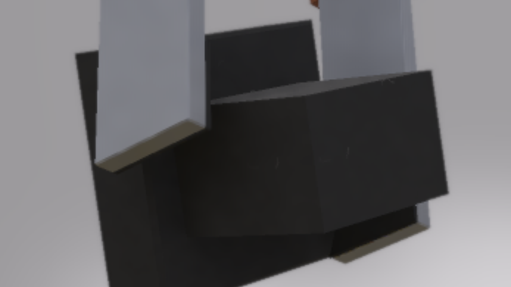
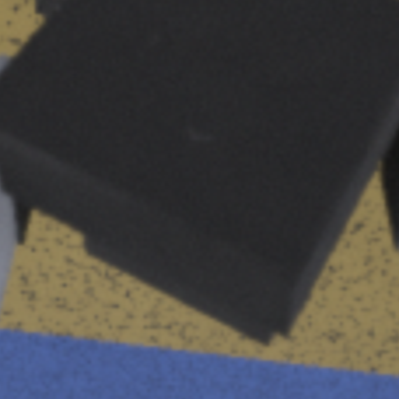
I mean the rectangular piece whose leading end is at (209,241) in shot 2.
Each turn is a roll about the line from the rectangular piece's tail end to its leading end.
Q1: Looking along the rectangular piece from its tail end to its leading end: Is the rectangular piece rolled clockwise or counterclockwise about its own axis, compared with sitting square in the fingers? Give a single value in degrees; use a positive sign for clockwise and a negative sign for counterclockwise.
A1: 28
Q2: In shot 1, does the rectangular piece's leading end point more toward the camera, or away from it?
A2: toward
